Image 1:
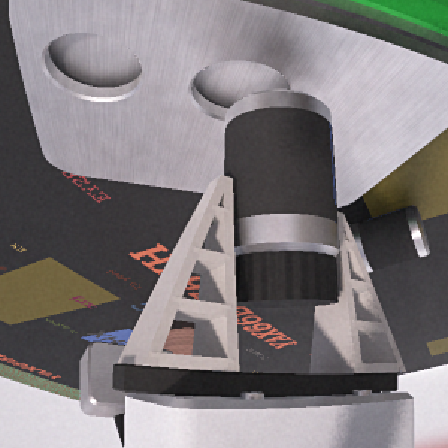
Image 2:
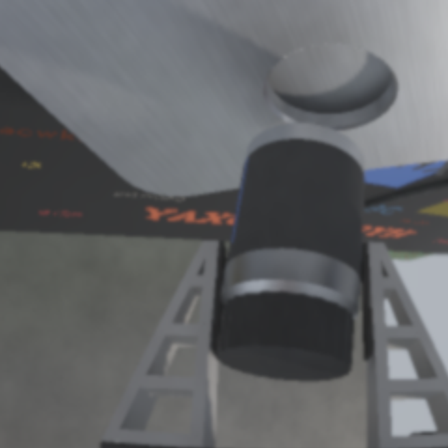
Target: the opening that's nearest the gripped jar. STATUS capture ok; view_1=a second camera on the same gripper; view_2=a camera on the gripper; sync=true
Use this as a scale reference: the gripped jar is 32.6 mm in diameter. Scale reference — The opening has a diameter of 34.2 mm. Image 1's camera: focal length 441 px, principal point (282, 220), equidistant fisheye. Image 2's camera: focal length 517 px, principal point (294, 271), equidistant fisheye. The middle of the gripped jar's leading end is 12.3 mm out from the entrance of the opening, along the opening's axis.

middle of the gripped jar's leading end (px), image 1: (278, 112)
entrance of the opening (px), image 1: (240, 95)
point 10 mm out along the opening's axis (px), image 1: (239, 119)
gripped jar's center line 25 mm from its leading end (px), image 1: (279, 188)
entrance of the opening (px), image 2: (330, 91)
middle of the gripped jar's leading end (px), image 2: (305, 156)
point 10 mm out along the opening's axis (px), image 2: (331, 121)
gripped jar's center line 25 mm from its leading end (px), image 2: (297, 235)
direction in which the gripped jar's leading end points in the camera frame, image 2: [0.10, -0.91, 0.41]
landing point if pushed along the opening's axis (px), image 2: (305, 121)
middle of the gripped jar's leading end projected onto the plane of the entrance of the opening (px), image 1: (278, 82)
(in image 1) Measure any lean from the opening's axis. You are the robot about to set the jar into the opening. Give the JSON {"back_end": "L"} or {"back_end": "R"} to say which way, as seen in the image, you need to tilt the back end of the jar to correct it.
{"back_end": "L"}
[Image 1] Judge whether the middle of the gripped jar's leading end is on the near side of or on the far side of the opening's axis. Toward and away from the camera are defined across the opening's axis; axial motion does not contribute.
near side
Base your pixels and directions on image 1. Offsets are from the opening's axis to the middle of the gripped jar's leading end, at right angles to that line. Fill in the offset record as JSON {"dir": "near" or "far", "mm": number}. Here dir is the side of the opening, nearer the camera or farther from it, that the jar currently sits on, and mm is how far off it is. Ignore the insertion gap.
{"dir": "near", "mm": 7.8}
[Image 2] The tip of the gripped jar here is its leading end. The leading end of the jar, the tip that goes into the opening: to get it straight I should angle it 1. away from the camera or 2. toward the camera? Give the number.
2
